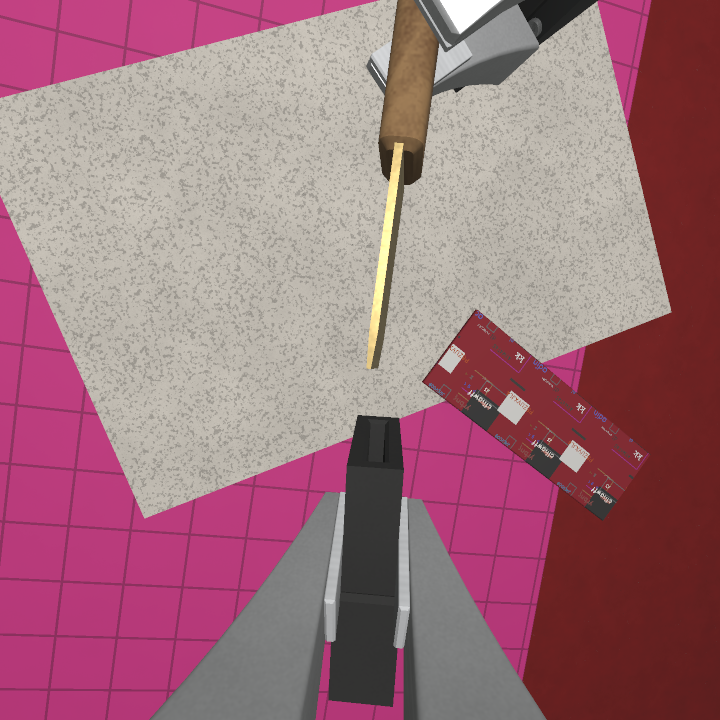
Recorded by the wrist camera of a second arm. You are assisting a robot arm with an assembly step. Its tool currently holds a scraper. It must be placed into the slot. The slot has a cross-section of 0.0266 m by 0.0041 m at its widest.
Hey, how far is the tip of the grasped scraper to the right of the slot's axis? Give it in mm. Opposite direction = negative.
-2
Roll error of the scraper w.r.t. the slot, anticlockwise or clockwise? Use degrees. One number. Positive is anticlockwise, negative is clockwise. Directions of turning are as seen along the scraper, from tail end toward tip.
-4
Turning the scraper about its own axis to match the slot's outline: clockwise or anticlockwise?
anticlockwise
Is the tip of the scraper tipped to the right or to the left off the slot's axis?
left
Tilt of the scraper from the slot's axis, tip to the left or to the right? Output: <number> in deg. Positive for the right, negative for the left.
-4
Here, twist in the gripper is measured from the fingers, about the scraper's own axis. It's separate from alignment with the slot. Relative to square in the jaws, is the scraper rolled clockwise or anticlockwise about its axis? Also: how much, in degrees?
24° clockwise
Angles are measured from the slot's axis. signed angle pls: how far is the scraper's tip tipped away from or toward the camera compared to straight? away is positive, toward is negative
-11°
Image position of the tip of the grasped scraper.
(373, 368)
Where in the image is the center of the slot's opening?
(377, 438)
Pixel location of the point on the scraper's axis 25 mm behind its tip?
(386, 265)
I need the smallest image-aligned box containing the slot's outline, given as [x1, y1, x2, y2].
[366, 420, 385, 460]
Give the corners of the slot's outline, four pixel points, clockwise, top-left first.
(370, 420), (385, 421), (385, 460), (366, 459)
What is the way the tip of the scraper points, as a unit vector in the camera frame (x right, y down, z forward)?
[-0.13, 0.99, 0.00]
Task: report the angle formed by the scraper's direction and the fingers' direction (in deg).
43
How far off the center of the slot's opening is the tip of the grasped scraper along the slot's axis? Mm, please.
18 mm
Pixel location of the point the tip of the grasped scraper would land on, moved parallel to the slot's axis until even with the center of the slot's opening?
(368, 437)
